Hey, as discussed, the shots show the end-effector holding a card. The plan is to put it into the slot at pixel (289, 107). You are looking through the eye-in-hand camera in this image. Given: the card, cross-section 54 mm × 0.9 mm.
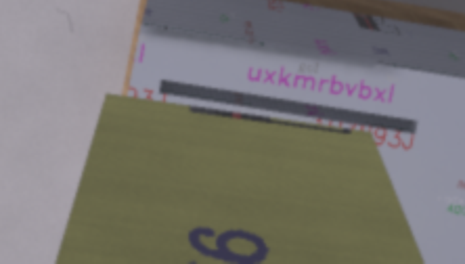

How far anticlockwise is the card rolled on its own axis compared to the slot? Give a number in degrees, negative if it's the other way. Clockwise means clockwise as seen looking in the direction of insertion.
1

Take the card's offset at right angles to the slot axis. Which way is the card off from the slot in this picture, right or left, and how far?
Left, 10.4 mm

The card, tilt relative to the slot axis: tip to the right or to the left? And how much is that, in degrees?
0°

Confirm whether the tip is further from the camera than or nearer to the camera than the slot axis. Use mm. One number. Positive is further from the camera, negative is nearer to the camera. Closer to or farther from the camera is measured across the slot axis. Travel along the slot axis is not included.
-4.8

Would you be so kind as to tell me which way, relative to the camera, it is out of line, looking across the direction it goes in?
Toward the camera

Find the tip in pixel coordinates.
(239, 114)

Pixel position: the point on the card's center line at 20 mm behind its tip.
(243, 163)

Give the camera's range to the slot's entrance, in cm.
19.8 cm

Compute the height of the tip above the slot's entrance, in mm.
10.1

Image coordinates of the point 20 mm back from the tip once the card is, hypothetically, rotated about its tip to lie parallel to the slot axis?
(243, 163)

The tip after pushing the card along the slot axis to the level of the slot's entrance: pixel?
(238, 93)
